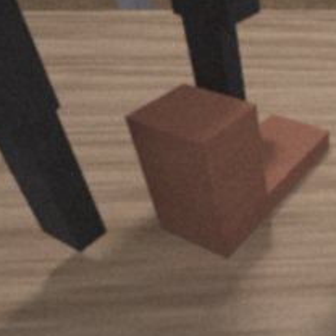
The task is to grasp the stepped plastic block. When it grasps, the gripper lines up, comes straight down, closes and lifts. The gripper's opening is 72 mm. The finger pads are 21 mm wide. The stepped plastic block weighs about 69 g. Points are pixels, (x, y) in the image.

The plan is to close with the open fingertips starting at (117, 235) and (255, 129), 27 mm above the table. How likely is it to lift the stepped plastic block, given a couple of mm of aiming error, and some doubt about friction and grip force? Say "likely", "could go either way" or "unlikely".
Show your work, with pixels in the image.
Way in: clear.
The fingers overlap it by 29 mm from their tips.
Width at the pads: 27 mm
Once gripped, the pads press on it head-on.
Weight: about 69 g
Center of mass: (227, 166), 12 mm horizontally from the middle of where it's gripped
The pads can hold that.
Answer: likely
